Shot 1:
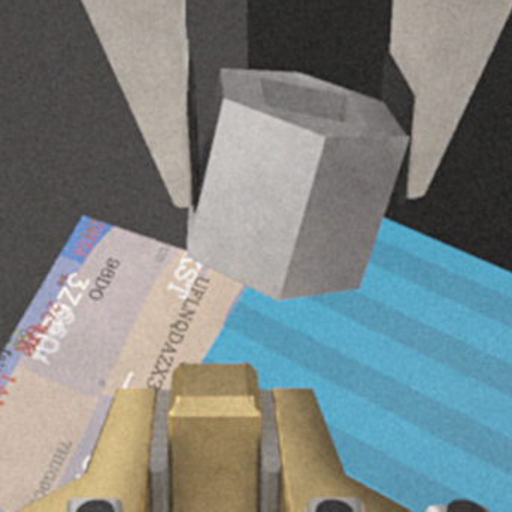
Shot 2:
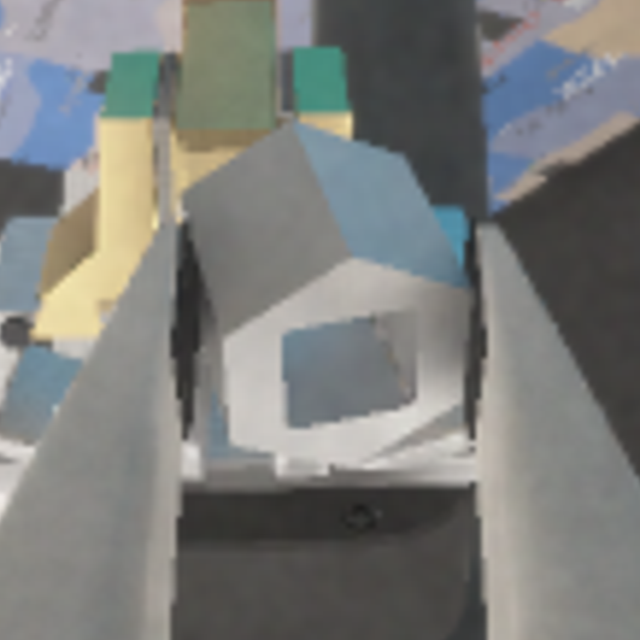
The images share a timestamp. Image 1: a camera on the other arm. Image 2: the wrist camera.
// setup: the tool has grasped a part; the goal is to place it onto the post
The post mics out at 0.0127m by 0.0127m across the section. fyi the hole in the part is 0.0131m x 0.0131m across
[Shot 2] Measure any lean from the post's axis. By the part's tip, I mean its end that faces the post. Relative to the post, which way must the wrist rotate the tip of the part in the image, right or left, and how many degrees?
Right, 13 degrees

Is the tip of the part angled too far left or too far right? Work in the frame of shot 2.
Too far left

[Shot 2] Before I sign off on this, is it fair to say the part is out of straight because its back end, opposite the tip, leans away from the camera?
Yes

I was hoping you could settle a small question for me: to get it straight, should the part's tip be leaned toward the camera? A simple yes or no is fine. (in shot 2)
No

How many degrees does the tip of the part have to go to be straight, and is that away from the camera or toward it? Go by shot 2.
7°, away from the camera

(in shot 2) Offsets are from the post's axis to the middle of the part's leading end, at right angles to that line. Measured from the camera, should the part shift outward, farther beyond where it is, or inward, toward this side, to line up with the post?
Outward

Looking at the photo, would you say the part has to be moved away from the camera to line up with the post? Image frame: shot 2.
Yes

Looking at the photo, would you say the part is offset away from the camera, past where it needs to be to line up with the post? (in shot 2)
No

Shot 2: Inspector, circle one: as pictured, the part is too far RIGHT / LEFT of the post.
Right

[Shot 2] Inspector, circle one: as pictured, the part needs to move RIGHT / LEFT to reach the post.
Left

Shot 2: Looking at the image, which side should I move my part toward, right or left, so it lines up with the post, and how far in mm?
Left, 7.7 mm
